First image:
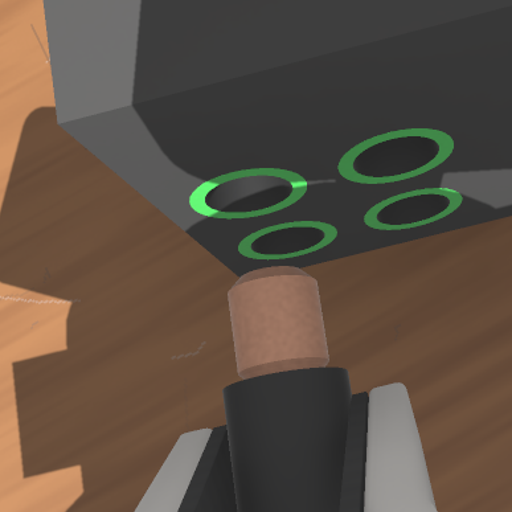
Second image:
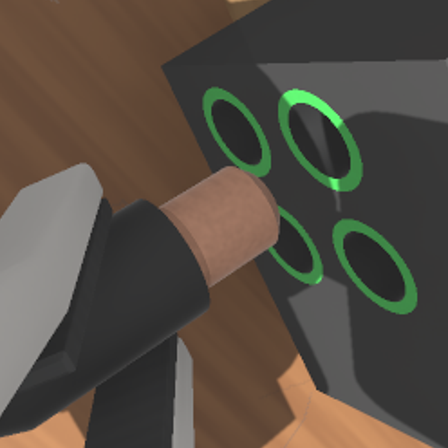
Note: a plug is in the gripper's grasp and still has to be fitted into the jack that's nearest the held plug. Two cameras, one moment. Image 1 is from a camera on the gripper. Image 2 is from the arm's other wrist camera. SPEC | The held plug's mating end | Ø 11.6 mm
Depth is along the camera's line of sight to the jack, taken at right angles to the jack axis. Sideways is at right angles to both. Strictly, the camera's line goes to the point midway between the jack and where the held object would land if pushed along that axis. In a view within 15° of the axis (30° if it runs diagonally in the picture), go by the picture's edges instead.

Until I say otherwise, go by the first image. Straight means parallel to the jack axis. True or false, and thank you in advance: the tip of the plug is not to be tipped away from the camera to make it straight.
False

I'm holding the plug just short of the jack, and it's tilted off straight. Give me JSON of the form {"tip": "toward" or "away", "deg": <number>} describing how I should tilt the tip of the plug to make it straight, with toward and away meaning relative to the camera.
{"tip": "away", "deg": 2}

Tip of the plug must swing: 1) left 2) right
1

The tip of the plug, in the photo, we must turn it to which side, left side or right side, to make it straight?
left

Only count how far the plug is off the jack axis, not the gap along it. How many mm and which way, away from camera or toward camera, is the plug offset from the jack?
2 mm toward the camera.
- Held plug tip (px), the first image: (270, 275)
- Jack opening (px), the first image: (249, 194)
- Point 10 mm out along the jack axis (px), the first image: (261, 263)
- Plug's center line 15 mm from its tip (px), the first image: (287, 389)
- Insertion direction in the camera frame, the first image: [-0.21, -0.94, 0.27]
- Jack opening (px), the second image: (318, 141)
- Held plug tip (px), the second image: (259, 199)
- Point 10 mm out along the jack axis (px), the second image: (263, 180)
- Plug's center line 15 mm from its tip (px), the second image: (163, 260)
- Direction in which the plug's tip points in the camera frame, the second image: [0.79, -0.45, 0.42]
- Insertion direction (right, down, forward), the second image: [0.76, -0.49, 0.43]
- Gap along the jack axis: 12 mm
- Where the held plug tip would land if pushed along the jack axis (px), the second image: (328, 149)
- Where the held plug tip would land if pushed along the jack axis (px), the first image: (255, 188)
